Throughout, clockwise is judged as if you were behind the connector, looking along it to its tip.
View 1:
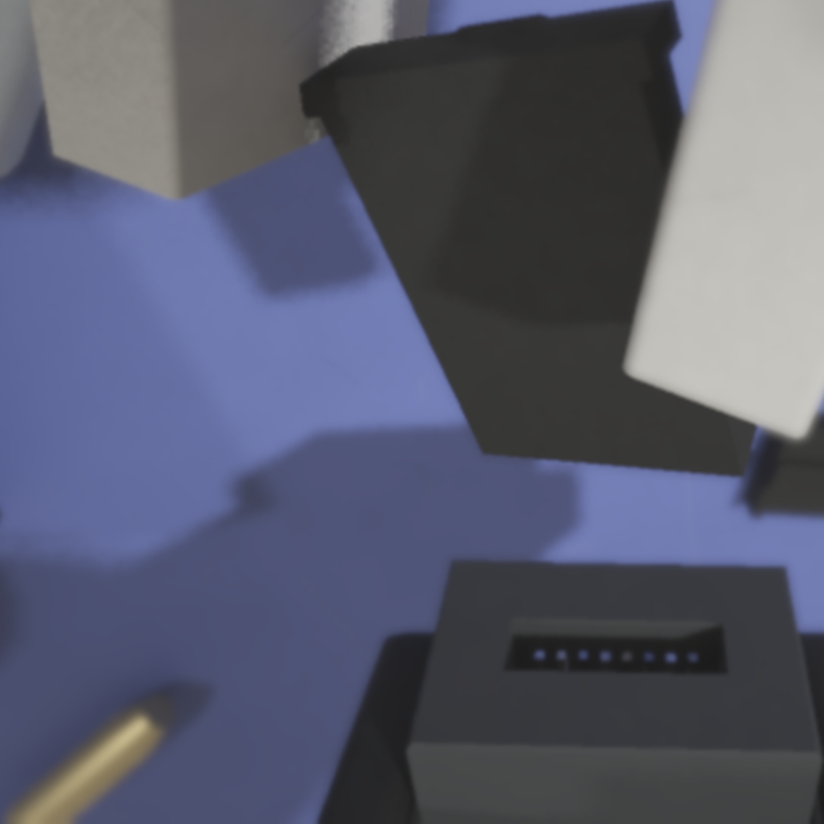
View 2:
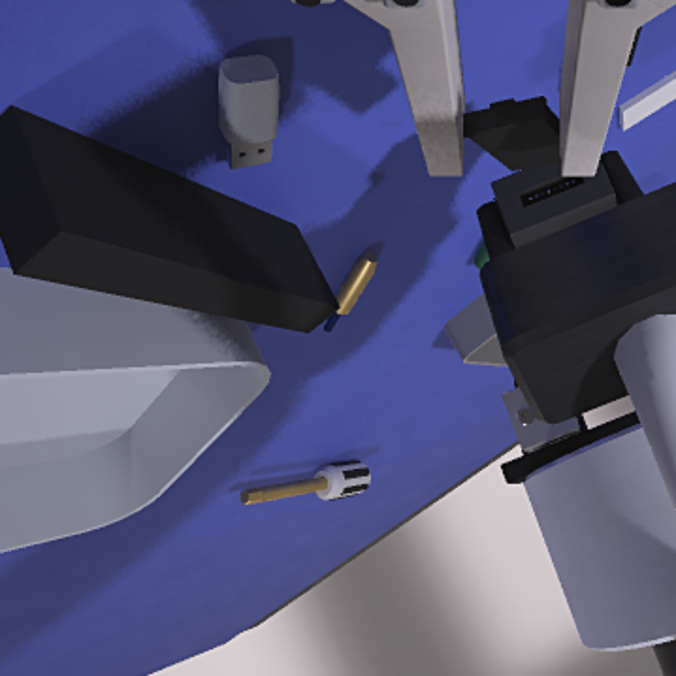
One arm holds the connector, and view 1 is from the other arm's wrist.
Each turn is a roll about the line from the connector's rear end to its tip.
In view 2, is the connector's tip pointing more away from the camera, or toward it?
away
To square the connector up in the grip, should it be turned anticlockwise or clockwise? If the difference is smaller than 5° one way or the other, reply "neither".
neither
